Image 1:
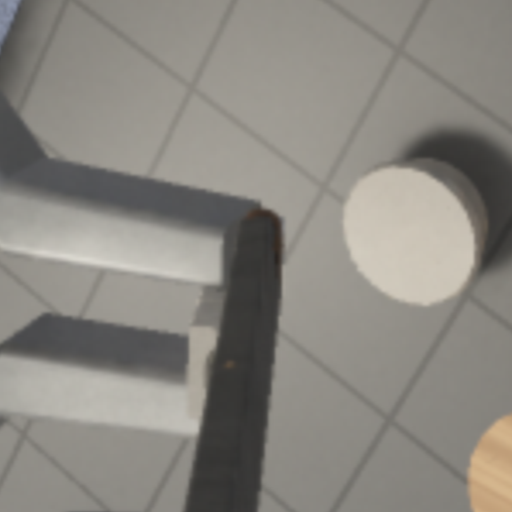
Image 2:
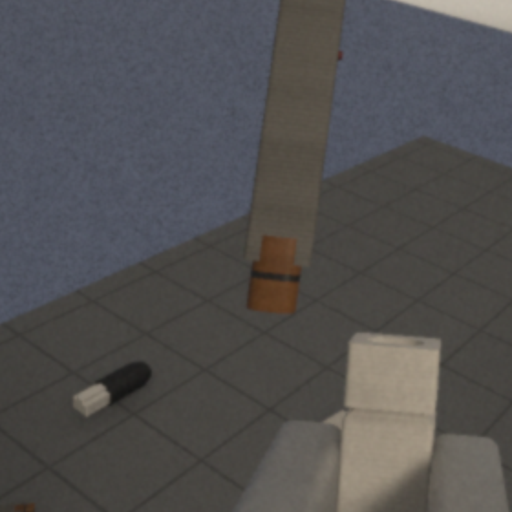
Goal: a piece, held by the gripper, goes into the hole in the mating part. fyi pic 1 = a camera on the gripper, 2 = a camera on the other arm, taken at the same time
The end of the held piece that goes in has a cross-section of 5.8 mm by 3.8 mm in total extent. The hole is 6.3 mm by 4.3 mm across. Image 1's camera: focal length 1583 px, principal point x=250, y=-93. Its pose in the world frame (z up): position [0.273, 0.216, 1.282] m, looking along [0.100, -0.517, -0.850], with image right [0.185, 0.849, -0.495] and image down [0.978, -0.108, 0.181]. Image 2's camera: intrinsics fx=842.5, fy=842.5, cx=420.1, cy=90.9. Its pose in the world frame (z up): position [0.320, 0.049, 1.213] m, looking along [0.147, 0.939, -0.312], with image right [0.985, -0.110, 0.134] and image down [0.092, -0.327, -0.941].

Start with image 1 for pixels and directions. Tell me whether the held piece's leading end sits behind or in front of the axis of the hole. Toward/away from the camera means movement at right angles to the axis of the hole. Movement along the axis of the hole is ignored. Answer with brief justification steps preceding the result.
Image 1: tip at x=263, y=235, hole at x=226, y=375
Image 2: tip at x=270, y=310, hole at x=396, y=341
Let g be the gap along the axis, d the offset away from image 1's camera, and s the offset to the right in image 1
s ≈ 0.7 mm
In image 1 it looks -13.4 mm out along the axis: 0.4 g + 0.92 d - 0.01 s = -13.4
In image 2 it looks 2.4 mm out along the axis: 0.99 g - 0.04 d + 0.15 s = 2.4
Solving: g = 1.7 mm, d = -15.3 mm
Final answer: in front
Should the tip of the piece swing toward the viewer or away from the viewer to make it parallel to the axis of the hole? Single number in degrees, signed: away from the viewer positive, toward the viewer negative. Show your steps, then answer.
Tip at x=263, y=235
30 mm back along its center line: x=243, y=374
If it were straight, that would be at x=238, y=358
The difference has a component of 14.5 px away from the viewer
At about 12.22 px/mm, that's 14.5 / 12.22 = 1.2 mm
Its back end leans asin(1.2 / 30) = 2° that way, so its tip points toward the viewer
Final answer: 2
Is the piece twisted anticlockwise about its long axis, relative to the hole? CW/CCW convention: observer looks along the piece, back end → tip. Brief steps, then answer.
Across its tip, its midline runs from x=244, y=237 to x=283, y=233
Matched to the hole, that would run from x=244, y=234 to x=283, y=236
So it's rolled about 8° anticlockwise
Final answer: yes
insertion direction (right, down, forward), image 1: [0.07, -0.12, 0.99]
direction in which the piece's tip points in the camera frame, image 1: [0.06, -0.16, 0.99]
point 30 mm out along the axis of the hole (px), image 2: x=416, y=73
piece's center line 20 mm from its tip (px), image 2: x=294, y=139
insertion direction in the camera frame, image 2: [-0.07, 0.99, -0.13]
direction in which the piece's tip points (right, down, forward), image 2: [-0.12, 0.98, -0.14]
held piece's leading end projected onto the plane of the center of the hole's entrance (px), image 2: x=269, y=325
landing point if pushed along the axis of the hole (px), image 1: x=265, y=229
